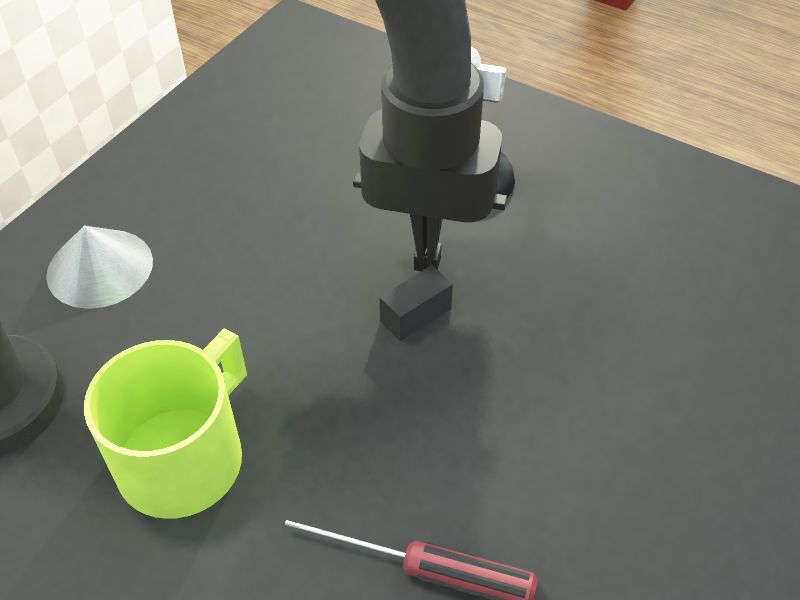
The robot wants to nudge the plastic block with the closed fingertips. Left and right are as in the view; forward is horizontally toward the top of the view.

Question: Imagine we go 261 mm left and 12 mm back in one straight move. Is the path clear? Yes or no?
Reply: No
